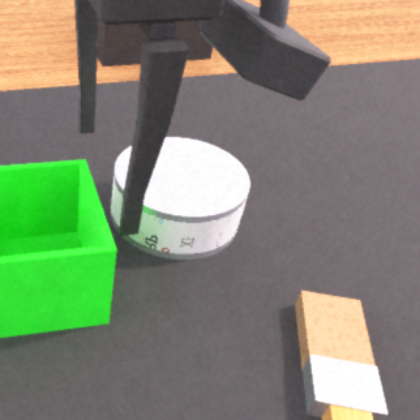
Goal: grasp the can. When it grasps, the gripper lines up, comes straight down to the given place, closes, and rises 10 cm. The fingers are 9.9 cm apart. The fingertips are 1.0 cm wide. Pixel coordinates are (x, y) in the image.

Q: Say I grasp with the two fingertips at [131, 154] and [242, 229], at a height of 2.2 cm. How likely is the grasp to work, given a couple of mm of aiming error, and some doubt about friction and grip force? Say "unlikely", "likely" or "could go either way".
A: likely
